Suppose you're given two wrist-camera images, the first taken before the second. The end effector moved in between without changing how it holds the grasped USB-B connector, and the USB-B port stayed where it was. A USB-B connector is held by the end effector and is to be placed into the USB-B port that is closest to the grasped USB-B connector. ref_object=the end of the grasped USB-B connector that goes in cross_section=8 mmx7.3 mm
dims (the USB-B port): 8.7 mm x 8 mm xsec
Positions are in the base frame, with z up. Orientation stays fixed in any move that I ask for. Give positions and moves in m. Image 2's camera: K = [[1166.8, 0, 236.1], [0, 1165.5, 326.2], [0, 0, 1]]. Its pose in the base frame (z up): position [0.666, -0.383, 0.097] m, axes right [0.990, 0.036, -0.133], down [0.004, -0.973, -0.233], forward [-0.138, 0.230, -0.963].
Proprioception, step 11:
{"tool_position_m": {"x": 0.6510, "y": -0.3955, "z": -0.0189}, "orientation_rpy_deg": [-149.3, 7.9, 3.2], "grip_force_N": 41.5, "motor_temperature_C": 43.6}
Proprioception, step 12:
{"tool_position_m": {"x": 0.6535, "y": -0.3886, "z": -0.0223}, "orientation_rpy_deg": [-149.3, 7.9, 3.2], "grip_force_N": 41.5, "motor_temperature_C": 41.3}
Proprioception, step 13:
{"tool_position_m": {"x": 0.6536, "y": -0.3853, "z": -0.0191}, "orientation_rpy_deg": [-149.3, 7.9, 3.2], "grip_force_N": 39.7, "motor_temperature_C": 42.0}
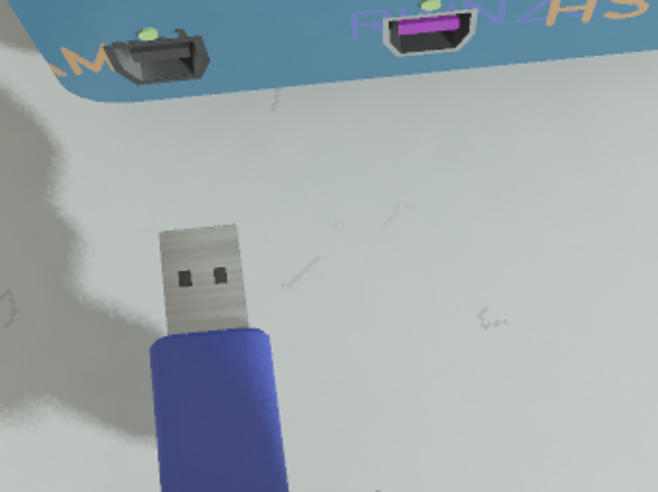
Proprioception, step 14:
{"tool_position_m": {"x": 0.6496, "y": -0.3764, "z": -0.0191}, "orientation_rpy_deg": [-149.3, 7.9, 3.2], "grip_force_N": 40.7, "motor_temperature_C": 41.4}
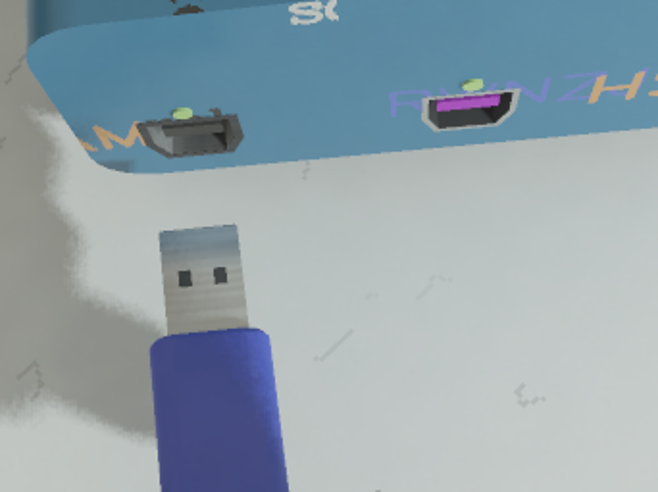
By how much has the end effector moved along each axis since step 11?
{"x": -0.0014, "y": 0.0191, "z": -0.0002}
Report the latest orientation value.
[-149.3, 7.9, 3.2]
